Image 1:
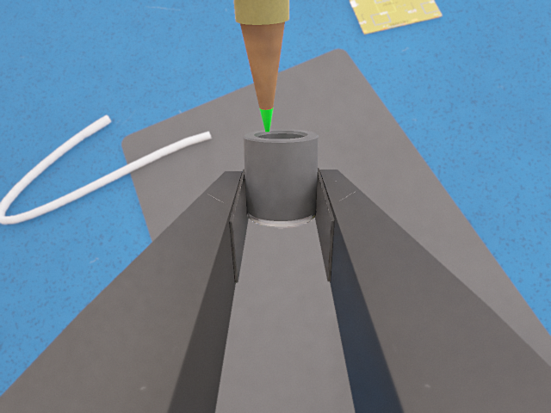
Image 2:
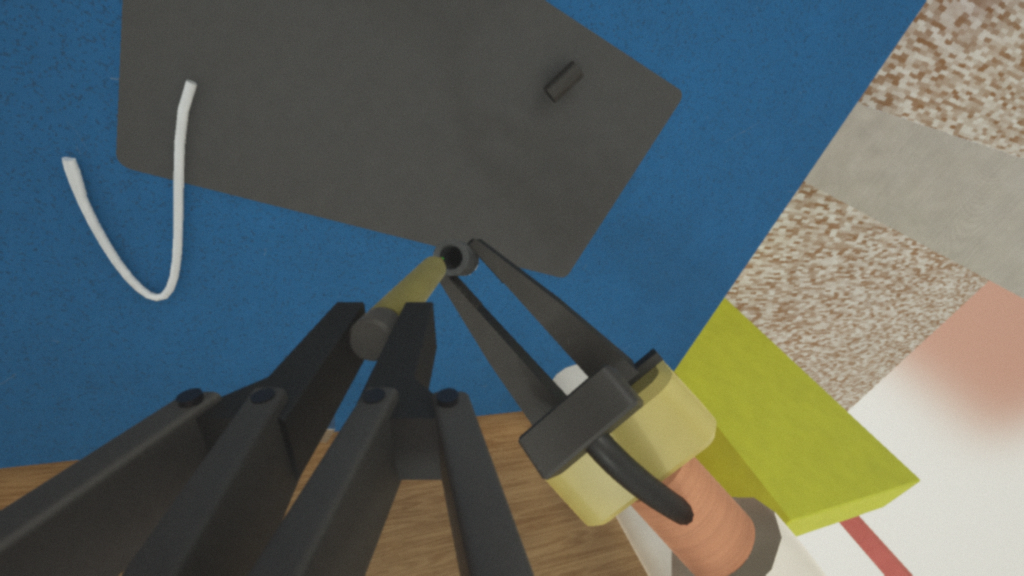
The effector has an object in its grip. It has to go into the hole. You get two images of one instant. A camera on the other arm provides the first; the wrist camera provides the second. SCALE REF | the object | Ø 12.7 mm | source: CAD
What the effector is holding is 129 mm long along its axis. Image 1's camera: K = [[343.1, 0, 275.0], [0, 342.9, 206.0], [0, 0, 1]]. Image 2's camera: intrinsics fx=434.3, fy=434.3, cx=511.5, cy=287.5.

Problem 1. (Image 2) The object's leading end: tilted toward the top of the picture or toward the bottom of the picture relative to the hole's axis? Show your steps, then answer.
Leading end at [442, 258]
50 mm back along its center line: [425, 278]
If it were straight, that would be at [404, 253]
The difference has a component of 21.5 px toward the bottom of the picture
At about 2.21 px/mm, that's 21.5 / 2.21 = 9.7 mm
Its rear end leans asin(9.7 / 50) = 11° that way, so its leading end points toward the top of the picture
Answer: Up
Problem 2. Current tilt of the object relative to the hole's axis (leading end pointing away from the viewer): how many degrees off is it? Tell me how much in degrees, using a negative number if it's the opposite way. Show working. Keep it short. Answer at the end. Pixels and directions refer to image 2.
Leading end at [442, 258]
50 mm back along its center line: [425, 278]
If it were straight, that would be at [404, 253]
The difference has a component of 21.9 px toward the viewer
At about 2.08 px/mm, that's 21.9 / 2.08 = 10.5 mm
Its rear end leans asin(10.5 / 50) = 12° that way, so its leading end points away from the viewer
Answer: 12
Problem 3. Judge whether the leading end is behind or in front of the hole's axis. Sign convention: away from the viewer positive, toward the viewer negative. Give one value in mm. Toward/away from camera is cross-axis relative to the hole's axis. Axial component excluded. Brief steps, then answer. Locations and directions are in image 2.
Image 2: leading end at [442, 258], hole at [450, 257]
Image 1: leading end at [267, 131], hole at [280, 134]
Let g be the gap along the axis, d the offset away from image 2's camera, and s the offset downward in image 2
s ≈ 1.3 mm
In image 2 it looks 4.3 mm out along the axis: 0.33 g + 0.95 d - 0.01 s = 4.3
In image 1 it looks 0.9 mm out along the axis: 0.99 g + 0.12 d - 0.1 s = 0.9
Solving: g = 0.5 mm, d = 4.4 mm
Answer: 4.4
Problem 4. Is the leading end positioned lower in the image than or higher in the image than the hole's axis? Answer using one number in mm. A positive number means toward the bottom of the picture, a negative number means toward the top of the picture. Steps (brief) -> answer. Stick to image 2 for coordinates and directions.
Leading end at [442, 258], hole at [450, 257]
Gap along the axis ≈ 0.6 mm
Pushed straight in, it lands at [442, 258]
Its miss has a component of 2.4 px toward the bottom of the picture
Scale that way ≈ 1.77 px/mm
Offset = 2.4 / 1.77 = 1.4 mm
Answer: 1.4
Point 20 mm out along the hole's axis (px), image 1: [280, 56]
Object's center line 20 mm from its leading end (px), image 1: [264, 57]
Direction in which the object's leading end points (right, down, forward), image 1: [0.03, 0.79, 0.61]
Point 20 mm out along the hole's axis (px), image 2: [437, 255]
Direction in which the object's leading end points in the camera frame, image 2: [0.00, -0.24, 0.97]
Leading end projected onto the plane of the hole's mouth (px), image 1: [267, 133]
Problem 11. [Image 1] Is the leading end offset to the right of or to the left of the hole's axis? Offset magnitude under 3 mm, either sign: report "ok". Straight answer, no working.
Left
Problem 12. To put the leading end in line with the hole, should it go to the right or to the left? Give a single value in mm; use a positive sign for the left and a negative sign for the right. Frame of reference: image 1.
-3.8
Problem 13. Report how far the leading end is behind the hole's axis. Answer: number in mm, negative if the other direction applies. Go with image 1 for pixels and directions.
2.6
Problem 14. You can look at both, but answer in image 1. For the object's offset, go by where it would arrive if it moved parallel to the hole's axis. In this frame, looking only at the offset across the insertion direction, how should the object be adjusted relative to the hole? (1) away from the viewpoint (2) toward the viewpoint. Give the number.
2
